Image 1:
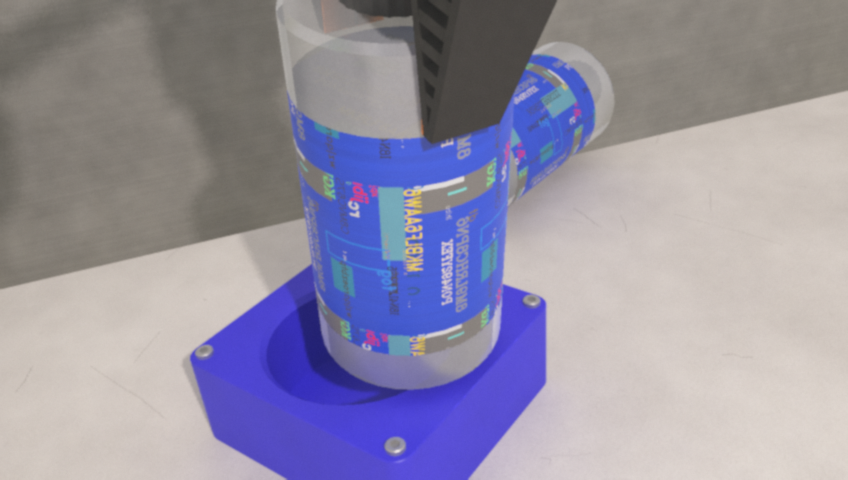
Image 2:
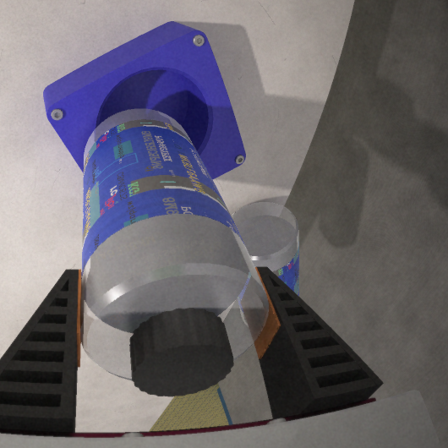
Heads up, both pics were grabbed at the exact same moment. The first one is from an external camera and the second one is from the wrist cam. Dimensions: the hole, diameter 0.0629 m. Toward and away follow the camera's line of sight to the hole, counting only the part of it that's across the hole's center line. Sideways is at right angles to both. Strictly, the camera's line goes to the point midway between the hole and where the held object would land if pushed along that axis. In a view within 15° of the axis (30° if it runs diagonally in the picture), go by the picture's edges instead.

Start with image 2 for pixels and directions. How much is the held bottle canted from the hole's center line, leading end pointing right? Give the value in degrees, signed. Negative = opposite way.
7

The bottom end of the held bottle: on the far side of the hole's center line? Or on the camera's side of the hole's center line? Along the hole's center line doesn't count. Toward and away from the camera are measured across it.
Far side

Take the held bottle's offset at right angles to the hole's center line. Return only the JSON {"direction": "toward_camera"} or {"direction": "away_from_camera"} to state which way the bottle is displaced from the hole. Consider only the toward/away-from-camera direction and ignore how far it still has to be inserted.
{"direction": "away_from_camera"}

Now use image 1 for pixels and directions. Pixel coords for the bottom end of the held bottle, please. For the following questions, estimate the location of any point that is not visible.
x=411, y=323

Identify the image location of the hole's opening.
x=357, y=335

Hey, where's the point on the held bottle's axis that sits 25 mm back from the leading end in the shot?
x=408, y=267

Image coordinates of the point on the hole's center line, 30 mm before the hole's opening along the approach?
x=346, y=262

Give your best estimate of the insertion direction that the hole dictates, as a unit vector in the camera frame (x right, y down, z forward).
[0.08, 0.84, 0.53]

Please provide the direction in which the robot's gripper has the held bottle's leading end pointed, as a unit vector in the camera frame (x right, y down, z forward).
[0.02, 0.76, 0.64]

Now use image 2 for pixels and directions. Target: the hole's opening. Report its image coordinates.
x=157, y=127

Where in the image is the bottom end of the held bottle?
x=138, y=158

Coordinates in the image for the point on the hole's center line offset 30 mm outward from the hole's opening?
x=176, y=152

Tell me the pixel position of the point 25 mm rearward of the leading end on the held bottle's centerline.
x=144, y=182

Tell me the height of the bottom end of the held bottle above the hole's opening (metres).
0.0061

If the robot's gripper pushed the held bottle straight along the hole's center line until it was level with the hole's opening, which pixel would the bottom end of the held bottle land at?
x=135, y=153

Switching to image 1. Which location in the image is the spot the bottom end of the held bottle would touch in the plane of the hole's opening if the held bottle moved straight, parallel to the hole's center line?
x=412, y=338
